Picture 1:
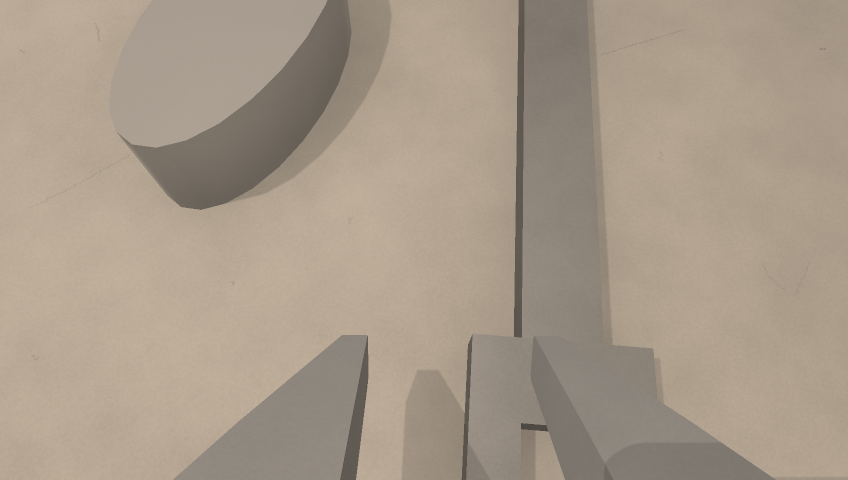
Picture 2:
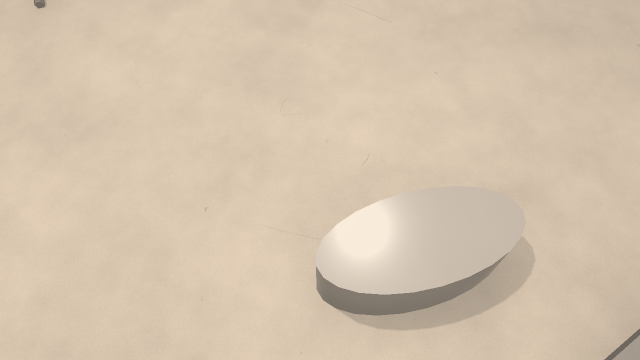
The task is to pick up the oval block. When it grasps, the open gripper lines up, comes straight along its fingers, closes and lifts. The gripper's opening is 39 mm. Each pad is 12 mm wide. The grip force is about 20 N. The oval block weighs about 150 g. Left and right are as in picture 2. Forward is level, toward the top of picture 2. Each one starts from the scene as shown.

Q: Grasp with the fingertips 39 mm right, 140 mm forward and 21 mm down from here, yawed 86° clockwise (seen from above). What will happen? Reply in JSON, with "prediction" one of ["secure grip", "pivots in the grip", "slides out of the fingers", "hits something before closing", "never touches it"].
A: {"prediction": "hits something before closing"}

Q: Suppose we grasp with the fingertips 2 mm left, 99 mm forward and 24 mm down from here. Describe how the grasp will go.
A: It slips out as the fingers close.
